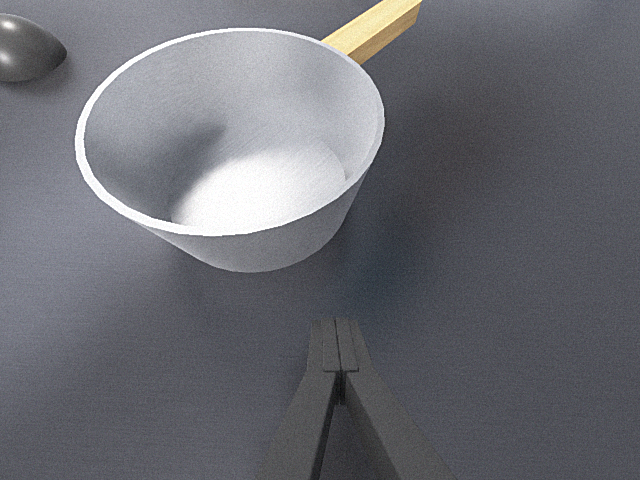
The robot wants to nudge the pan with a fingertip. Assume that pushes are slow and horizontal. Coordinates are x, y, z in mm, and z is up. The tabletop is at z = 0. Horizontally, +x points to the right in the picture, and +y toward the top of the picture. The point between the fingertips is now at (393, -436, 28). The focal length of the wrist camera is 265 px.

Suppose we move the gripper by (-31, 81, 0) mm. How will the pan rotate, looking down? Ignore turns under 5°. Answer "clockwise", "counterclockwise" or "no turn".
no turn
